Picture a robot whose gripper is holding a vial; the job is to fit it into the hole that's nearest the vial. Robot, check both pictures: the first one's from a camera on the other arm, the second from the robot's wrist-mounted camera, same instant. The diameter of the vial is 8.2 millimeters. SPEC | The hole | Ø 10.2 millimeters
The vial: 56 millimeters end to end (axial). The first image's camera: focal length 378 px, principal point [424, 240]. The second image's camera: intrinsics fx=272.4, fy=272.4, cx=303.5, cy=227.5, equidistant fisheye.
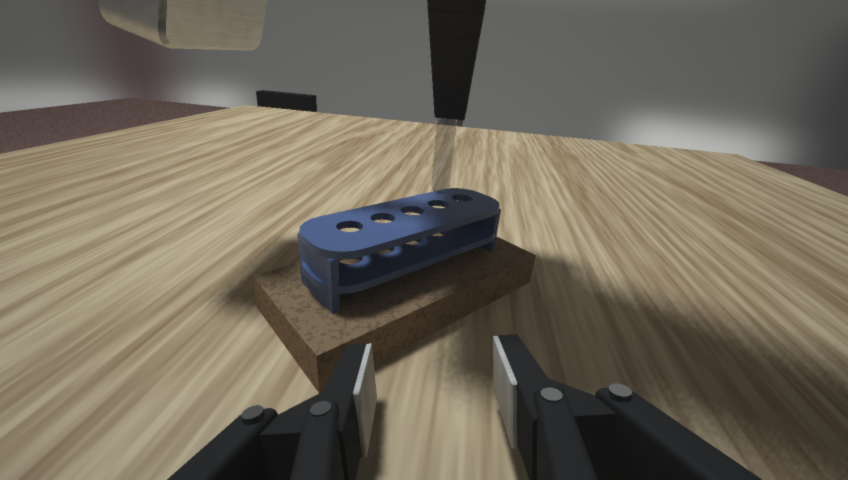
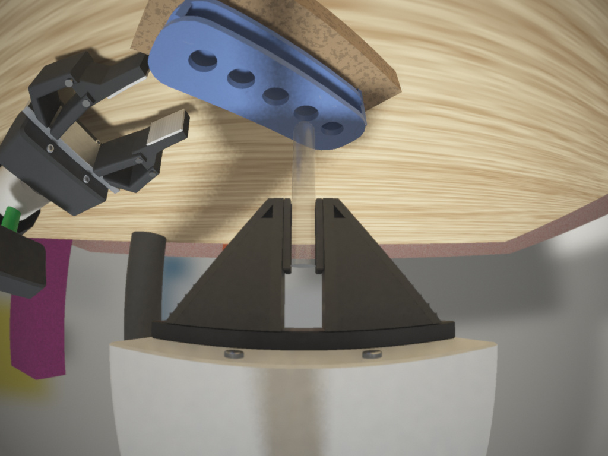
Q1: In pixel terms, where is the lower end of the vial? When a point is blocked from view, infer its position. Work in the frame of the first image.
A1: [439, 193]
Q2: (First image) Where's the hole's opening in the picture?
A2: [438, 203]
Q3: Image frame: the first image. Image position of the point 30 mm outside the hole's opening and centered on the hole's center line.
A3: [445, 137]
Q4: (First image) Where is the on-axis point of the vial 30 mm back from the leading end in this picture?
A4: [446, 124]
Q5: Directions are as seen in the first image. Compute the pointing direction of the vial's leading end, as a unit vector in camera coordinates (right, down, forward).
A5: [-0.07, 0.89, 0.45]
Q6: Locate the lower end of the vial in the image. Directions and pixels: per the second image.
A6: [304, 123]
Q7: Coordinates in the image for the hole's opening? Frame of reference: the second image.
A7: [306, 113]
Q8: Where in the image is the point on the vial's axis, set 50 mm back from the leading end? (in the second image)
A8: [303, 248]
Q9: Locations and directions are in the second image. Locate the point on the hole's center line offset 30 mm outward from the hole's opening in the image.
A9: [306, 178]
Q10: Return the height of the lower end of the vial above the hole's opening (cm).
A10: 0.5 cm
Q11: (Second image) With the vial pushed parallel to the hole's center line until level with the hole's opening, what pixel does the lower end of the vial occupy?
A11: [304, 113]
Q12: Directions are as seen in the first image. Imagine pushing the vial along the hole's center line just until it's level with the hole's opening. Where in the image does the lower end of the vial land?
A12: [438, 204]
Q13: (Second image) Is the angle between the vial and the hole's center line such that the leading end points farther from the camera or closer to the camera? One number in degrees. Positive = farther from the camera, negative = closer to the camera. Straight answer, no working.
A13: 0
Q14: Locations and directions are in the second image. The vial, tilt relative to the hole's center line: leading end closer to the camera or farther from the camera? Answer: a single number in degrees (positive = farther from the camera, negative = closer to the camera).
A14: 0
